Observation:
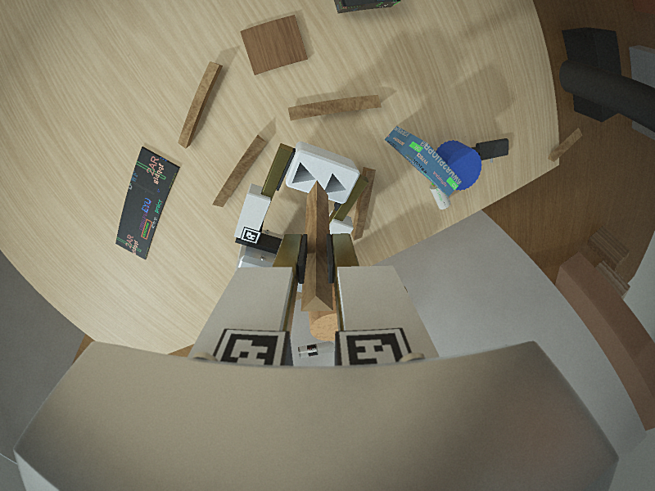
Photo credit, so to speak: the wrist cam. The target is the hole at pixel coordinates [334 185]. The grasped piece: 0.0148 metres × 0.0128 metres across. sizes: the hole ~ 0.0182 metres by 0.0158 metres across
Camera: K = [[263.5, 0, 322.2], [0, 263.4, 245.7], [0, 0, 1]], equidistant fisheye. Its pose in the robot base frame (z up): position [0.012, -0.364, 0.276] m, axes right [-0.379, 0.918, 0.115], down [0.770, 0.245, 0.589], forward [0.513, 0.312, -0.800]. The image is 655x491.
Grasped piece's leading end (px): (317,190)
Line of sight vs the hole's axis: 25.8 degrees
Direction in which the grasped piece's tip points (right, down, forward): [-0.01, -0.71, 0.70]
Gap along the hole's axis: 16.3 mm
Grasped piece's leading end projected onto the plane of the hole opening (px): (315,181)
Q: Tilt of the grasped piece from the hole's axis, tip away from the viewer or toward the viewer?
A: Toward
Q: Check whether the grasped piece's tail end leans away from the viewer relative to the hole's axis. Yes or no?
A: Yes
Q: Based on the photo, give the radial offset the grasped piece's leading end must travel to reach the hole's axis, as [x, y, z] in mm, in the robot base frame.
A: [-1.3, 14.6, 0.1]
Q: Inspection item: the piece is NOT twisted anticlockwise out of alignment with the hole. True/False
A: True
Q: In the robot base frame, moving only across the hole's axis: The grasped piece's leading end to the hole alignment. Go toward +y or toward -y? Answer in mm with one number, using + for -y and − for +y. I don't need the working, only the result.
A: -14.6
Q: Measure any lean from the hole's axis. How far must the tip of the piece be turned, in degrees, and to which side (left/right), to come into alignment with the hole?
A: 6.9 degrees, left
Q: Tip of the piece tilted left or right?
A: Right
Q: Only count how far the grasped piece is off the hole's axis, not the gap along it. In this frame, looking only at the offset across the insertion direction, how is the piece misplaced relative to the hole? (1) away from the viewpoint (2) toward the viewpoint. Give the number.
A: 2
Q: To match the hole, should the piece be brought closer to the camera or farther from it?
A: Farther
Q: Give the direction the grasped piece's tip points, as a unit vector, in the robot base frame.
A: [-0.19, 0.03, -0.98]
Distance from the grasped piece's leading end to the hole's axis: 14.7 mm
